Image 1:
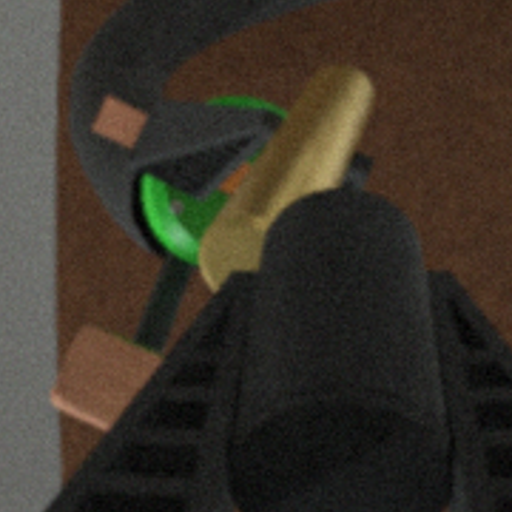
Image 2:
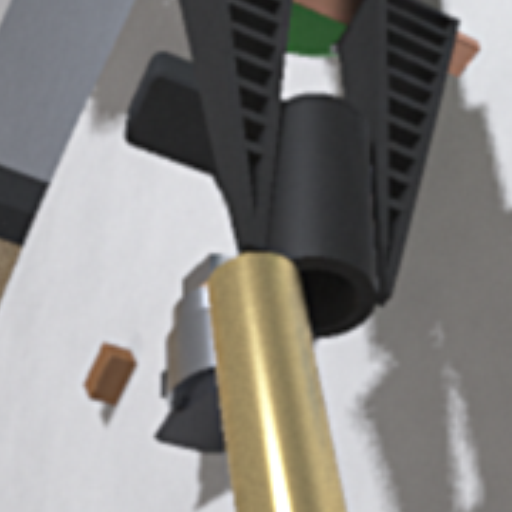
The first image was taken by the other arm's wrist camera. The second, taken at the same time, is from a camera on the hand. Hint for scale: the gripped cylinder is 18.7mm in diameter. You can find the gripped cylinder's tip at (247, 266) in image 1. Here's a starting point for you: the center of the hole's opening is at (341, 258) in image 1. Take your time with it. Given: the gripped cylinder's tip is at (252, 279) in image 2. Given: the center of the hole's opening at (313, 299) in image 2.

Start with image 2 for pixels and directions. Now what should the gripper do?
Tilt the gripped cylinder's rear end 10° left, pivoting on its leading end. Move the gripped cylinder 13 mm right and 11 mm away from the camera. Then slide it straight in.
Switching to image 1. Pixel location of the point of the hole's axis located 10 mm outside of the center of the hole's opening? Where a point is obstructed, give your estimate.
(341, 230)
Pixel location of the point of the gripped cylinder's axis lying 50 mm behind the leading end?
(302, 167)
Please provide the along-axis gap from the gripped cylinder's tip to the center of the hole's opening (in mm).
5 mm
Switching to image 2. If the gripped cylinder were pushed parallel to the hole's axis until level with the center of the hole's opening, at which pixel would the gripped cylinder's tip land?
(253, 260)
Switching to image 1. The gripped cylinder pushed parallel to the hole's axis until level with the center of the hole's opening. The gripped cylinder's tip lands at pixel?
(244, 281)
